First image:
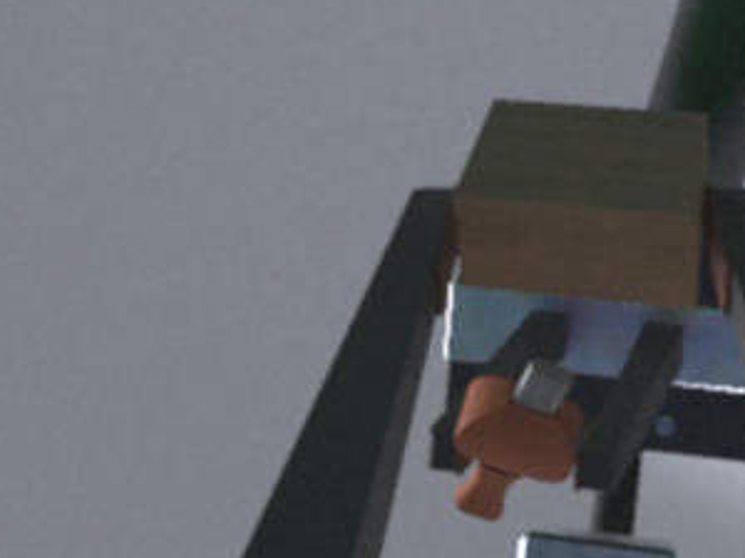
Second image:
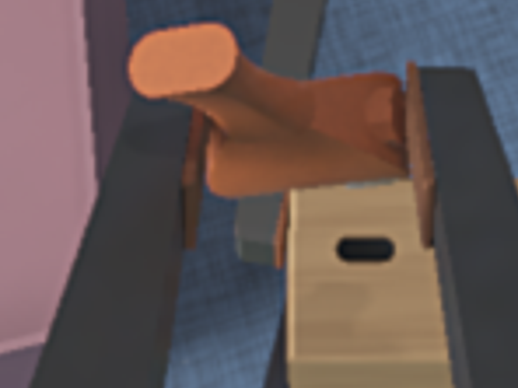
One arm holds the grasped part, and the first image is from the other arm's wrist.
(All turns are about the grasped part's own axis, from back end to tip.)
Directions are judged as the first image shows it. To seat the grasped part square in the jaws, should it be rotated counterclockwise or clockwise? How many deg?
2° counterclockwise
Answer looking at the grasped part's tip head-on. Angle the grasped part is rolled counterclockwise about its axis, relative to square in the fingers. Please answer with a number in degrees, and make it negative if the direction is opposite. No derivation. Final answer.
-2
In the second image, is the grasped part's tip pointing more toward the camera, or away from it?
away
